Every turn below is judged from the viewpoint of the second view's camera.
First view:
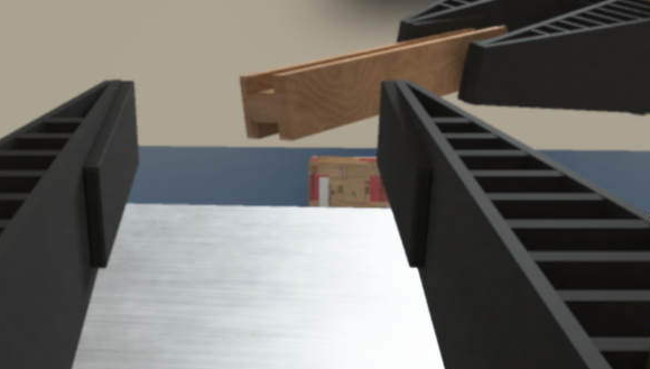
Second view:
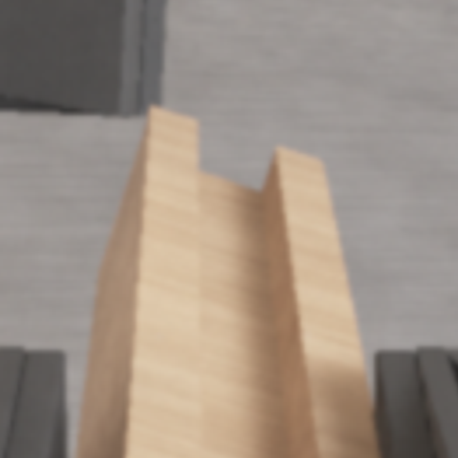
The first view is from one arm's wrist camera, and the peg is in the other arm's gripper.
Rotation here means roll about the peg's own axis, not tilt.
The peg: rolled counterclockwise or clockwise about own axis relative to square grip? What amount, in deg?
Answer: clockwise, 18°
